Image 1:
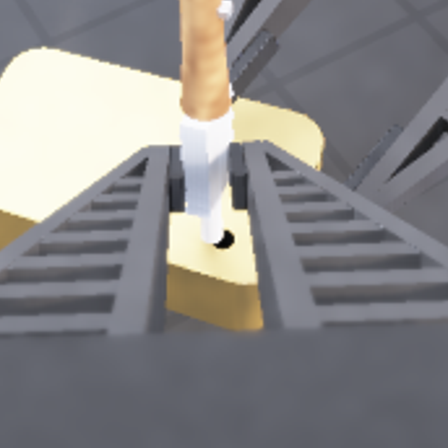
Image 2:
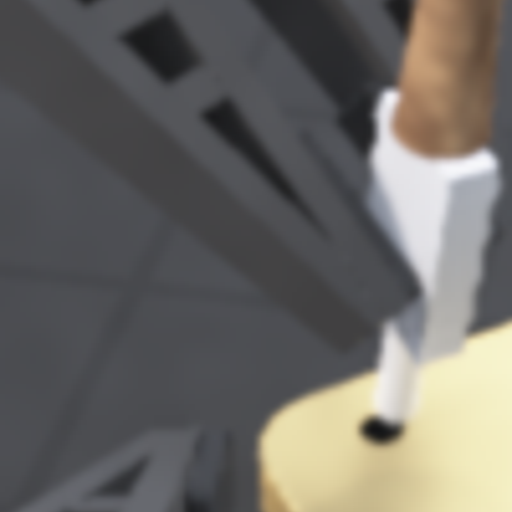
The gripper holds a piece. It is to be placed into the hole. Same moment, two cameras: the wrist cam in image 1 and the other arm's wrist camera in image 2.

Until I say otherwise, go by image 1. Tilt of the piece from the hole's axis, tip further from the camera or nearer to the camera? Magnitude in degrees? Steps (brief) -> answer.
If it were straight, the piece would be seen about 29° from end-on
It's seen about 39° from end-on
Its upper end leans 39 - 29 = 10° further from the camera, so its tip points nearer to the camera
=> Nearer, 10 deg
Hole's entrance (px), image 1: (222, 238)
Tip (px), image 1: (211, 235)
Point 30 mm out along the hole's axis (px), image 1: (221, 142)
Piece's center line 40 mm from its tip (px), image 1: (204, 63)
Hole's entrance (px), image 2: (382, 428)
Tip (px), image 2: (396, 408)
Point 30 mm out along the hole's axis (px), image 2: (372, 148)
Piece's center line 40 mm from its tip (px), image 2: (453, 43)
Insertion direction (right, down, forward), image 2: [0.05, 0.71, 0.70]
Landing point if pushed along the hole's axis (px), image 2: (396, 417)
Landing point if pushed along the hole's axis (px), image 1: (211, 239)

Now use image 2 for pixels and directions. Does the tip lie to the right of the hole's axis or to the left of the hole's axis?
Right

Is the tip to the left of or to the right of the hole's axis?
Right
